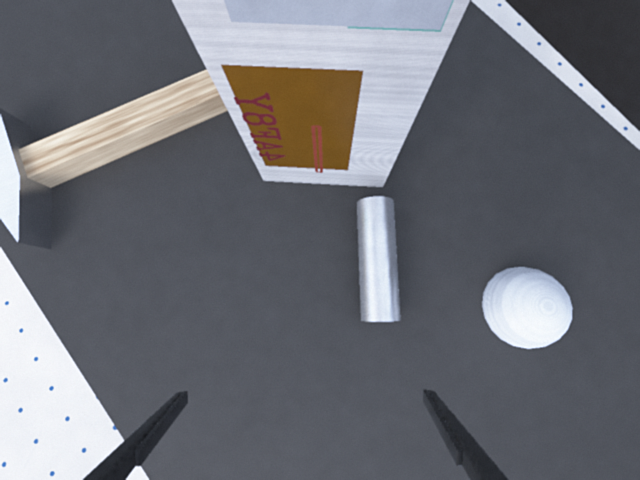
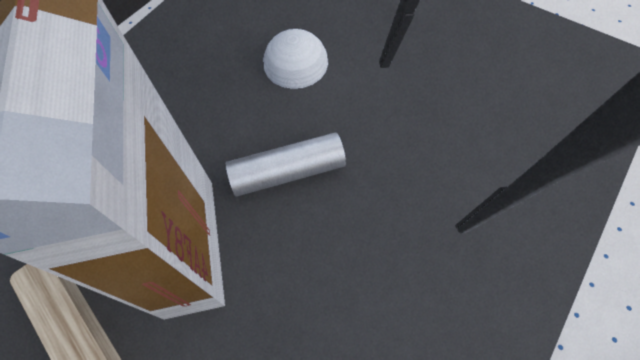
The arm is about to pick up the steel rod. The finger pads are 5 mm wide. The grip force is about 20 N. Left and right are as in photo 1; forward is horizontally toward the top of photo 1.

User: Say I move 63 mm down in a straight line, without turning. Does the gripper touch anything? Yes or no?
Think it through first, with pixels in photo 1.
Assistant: Path of the gripper's tip: [304, 395] to [311, 367]
Height above the table: 78 mm to 15 mm
Nothing is in the way.
Answer: No
